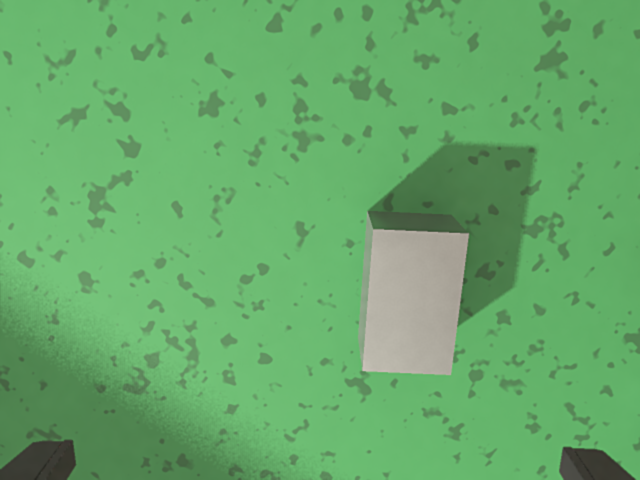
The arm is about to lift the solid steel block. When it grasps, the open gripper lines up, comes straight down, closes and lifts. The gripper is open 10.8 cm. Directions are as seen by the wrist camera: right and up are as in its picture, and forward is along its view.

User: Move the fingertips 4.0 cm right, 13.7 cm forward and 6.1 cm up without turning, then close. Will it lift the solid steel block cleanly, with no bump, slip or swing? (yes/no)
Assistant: no

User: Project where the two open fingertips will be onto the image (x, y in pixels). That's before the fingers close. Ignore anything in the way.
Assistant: [289, 210] and [520, 213]

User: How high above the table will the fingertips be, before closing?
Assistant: 1.2 cm
